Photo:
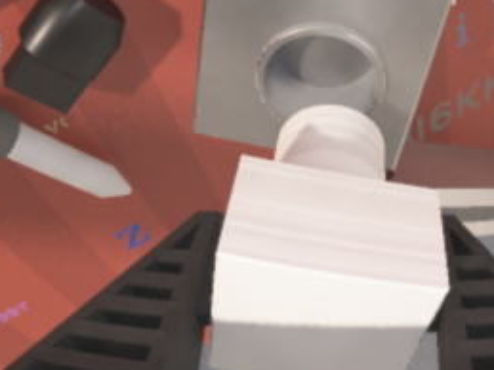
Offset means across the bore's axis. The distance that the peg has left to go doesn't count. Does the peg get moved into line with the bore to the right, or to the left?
left

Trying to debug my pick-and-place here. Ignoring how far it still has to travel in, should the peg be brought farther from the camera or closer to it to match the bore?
Closer

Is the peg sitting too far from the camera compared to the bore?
Yes

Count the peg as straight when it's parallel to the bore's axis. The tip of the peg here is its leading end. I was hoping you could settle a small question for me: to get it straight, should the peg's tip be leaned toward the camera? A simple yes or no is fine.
Yes
